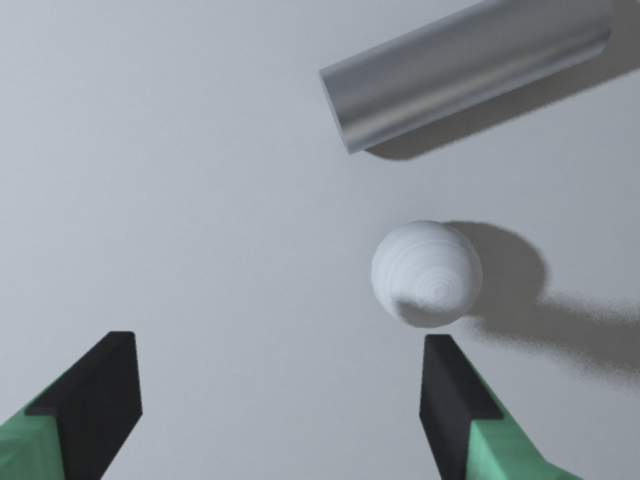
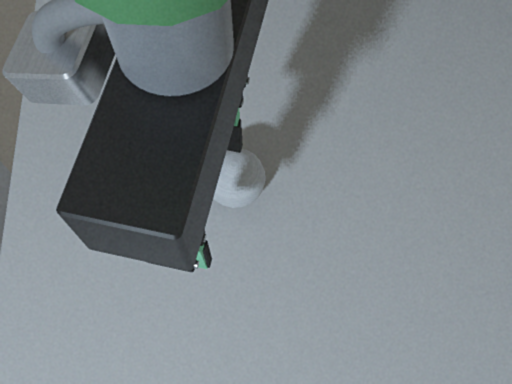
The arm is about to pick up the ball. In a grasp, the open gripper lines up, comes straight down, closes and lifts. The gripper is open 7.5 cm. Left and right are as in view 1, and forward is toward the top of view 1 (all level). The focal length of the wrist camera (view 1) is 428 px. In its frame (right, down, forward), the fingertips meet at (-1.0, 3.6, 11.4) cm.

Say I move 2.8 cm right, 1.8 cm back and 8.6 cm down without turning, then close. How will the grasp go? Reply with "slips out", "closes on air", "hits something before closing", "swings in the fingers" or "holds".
hits something before closing

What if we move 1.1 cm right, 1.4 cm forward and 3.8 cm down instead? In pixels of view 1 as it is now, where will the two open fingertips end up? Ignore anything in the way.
(214, 277) and (431, 279)

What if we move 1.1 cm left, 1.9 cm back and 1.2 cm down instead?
(125, 409) and (373, 411)
